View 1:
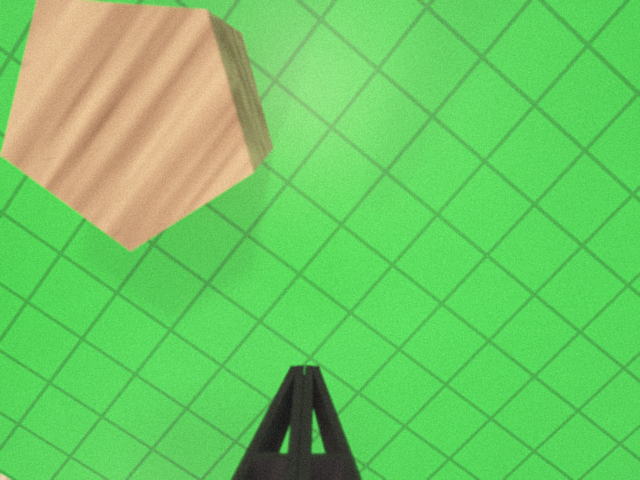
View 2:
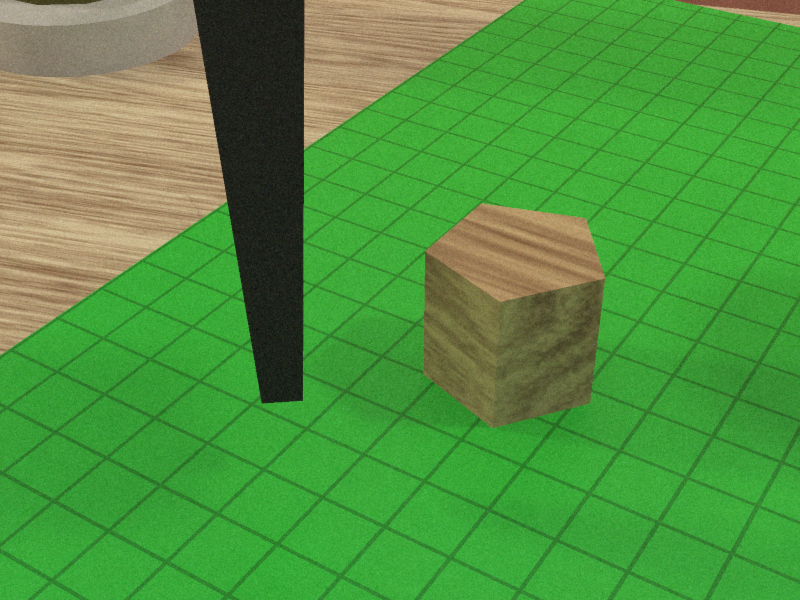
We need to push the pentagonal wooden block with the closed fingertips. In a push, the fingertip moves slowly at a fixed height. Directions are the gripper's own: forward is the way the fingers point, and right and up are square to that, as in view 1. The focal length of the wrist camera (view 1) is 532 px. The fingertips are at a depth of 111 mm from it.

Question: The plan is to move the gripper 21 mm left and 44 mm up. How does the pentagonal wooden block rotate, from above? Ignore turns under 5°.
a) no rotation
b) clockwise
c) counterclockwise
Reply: a
